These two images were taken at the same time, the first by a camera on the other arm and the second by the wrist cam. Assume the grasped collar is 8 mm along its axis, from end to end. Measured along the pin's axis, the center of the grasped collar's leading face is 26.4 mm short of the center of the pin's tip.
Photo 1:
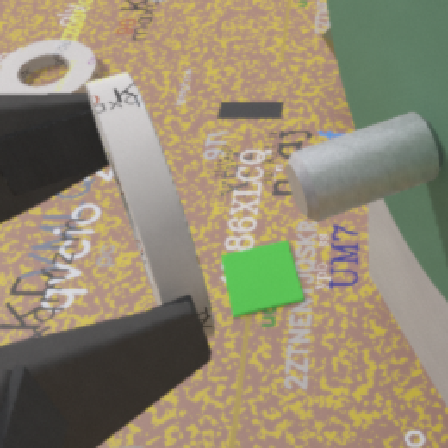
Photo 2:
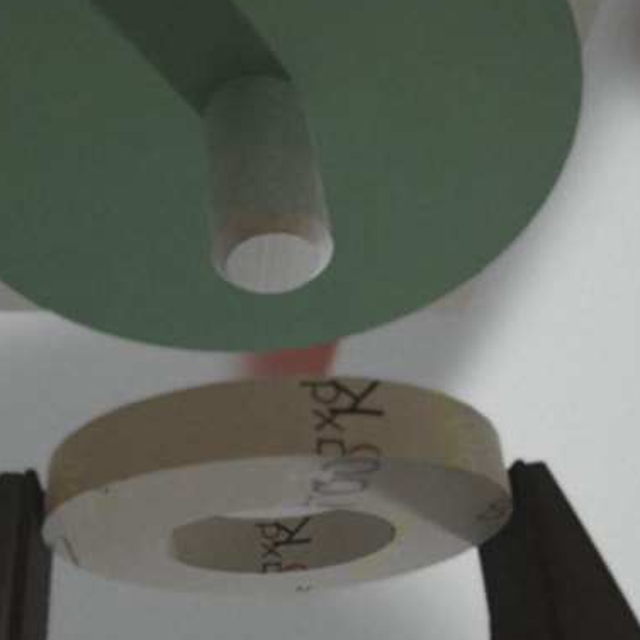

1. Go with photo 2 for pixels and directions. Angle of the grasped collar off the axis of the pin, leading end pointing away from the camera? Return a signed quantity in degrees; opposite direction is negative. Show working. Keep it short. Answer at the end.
Leading end at [275, 482]
10 mm back along its center line: [279, 563]
If it were straight, that would be at [280, 562]
The difference has a component of 1.0 px away from the camera
At about 2.51 px/mm, that's 1.0 / 2.51 = 0.4 mm
Its rear end leans asin(0.4 / 10) = 2° that way, so its leading end points towards the camera
Answer: -2
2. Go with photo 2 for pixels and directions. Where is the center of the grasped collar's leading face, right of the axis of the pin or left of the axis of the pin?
left
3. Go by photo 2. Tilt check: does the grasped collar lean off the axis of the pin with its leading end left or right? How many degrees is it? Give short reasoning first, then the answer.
Leading end at [275, 482]
10 mm back along its center line: [279, 563]
If it were straight, that would be at [280, 562]
The difference has a component of 1.2 px left
At about 8.84 px/mm, that's 1.2 / 8.84 = 0.1 mm
Its rear end leans asin(0.1 / 10) = 1° that way, so its leading end points right
Answer: right, 1°
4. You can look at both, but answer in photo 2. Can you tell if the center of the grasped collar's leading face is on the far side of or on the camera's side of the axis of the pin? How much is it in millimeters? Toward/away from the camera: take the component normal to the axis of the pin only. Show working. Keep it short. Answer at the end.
Photo 2: leading end at [275, 482], pin at [273, 264]
Photo 1: leading end at [169, 206], pin at [296, 190]
Let g be the gap along the axis, d the offset away from photo 2's camera, and s the offset to the right in photo 2
s ≈ -2.0 mm
In photo 2 it looks 25.7 mm out along the axis: 0.77 g + 0.64 d + 0.01 s = 25.7
In photo 1 it looks 24.5 mm out along the axis: 0.98 g - 0.13 d + 0.16 s = 24.5
Solving: g = 26.4 mm, d = 8.4 mm
Answer: far side, 8.4 mm
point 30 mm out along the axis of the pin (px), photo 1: [160, 237]
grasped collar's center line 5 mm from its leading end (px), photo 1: [144, 214]
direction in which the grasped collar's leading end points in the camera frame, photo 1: [0.91, -0.31, 0.29]
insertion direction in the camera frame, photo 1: [0.91, -0.33, 0.26]
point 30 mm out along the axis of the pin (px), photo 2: [293, 482]
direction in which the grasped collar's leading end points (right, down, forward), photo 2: [0.01, -0.83, 0.56]
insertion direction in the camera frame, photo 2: [0.00, -0.81, 0.59]
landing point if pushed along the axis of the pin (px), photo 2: [262, 304]
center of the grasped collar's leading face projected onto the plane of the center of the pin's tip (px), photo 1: [294, 163]
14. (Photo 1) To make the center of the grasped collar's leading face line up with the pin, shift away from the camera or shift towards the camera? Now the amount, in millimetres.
away, 6.7 mm
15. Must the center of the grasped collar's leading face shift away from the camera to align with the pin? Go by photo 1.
yes
